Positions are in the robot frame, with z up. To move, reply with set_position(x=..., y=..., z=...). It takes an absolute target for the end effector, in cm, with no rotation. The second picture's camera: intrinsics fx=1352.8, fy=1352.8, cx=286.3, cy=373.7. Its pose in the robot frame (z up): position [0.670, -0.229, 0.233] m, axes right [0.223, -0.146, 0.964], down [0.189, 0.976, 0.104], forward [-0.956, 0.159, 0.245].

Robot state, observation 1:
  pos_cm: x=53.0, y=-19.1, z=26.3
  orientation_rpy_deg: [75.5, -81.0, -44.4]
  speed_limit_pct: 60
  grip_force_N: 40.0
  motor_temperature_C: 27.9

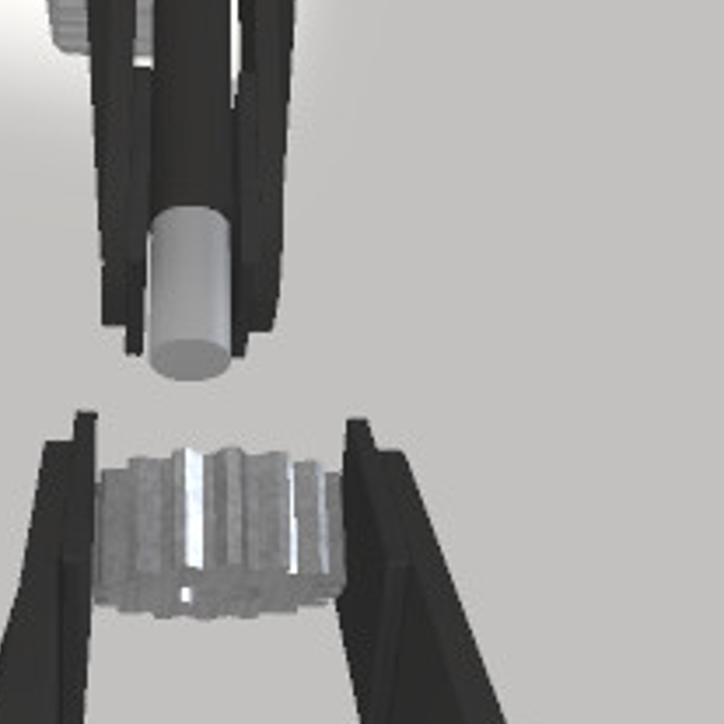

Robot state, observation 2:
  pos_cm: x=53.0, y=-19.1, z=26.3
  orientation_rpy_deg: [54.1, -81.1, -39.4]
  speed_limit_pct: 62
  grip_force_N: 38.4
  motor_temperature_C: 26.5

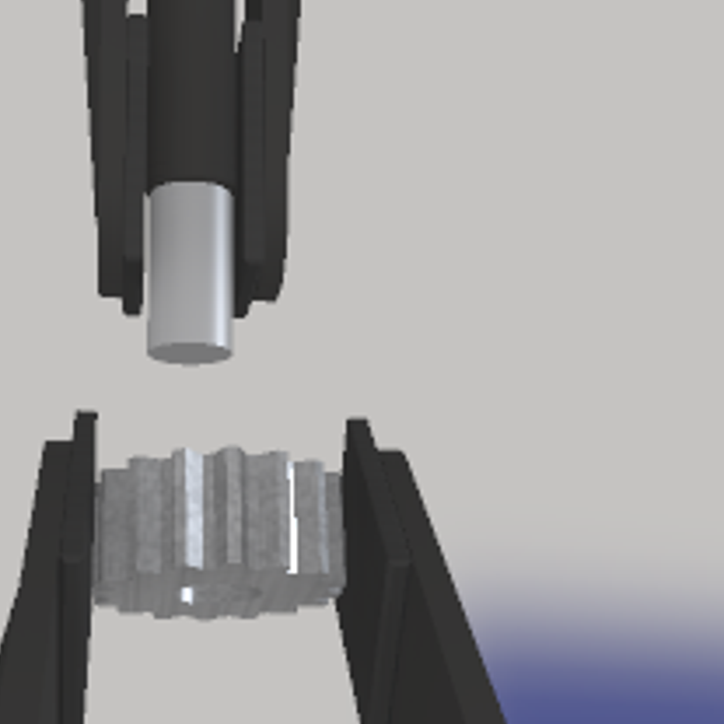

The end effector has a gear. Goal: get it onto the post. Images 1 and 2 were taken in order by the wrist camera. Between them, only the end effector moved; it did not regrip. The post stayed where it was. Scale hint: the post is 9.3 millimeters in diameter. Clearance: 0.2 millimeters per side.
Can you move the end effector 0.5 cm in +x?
set_position(x=53.5, y=-19.1, z=26.3)
